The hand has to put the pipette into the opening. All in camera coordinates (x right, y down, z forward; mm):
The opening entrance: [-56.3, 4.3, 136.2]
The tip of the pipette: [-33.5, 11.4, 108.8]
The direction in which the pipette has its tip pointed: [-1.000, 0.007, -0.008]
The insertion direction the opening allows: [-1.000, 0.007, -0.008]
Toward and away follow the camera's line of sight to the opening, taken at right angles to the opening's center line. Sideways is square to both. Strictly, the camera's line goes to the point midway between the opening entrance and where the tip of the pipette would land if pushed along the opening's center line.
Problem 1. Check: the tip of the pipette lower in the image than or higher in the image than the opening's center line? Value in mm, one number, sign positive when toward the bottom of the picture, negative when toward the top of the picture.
9.0
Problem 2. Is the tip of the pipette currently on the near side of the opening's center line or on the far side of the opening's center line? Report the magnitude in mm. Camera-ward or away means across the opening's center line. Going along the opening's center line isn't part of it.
near side, 27.1 mm
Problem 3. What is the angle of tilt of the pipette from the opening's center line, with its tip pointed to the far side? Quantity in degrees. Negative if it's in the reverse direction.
0.0
